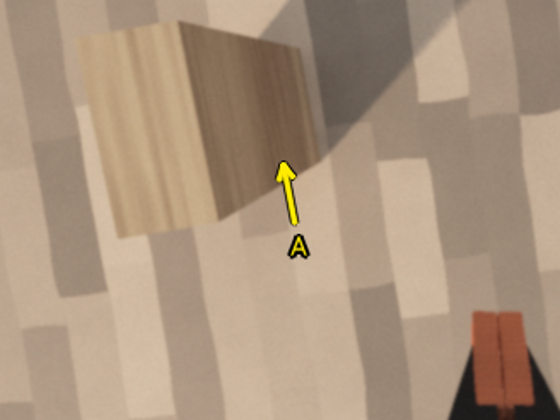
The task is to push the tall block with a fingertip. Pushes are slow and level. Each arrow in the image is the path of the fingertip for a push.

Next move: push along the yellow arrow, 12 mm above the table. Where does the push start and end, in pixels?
From (294, 222) to (283, 164)

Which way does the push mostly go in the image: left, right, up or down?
up

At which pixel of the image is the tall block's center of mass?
(233, 117)

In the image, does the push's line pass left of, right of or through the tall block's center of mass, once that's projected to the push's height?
Through it

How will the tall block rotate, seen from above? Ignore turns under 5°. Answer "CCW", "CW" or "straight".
straight
